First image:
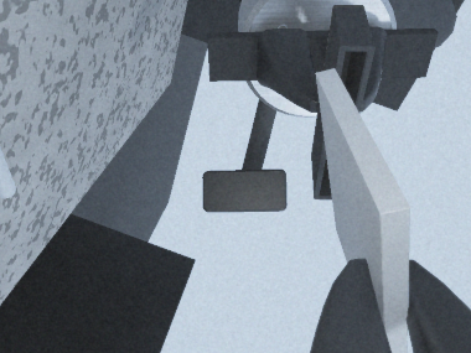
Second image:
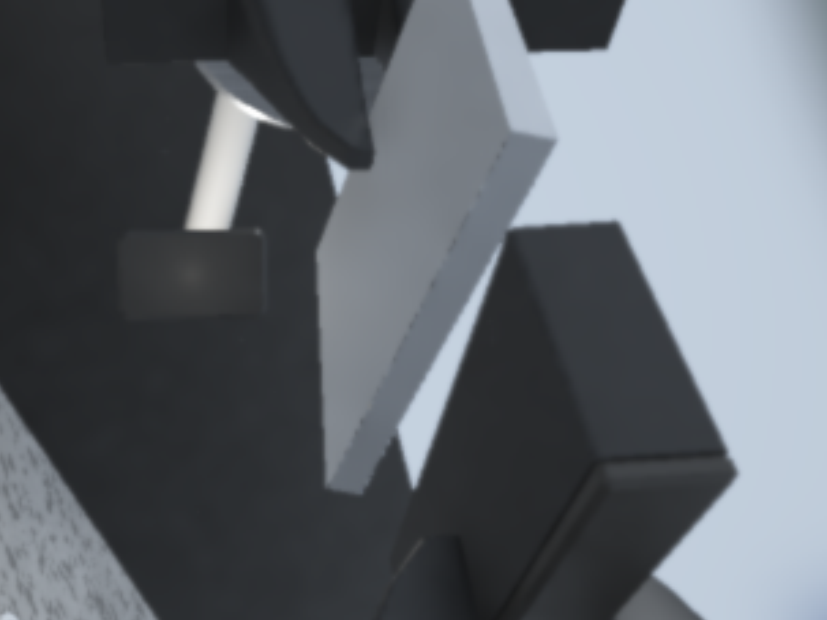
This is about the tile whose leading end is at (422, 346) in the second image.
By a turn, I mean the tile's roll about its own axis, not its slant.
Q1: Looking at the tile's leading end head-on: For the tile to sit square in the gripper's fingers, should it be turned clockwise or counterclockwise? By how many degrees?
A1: 12° counterclockwise
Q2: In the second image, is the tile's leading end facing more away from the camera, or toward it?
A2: toward
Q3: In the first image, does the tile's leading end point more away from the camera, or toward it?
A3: away
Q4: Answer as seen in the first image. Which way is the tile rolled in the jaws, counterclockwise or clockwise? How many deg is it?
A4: 12° counterclockwise
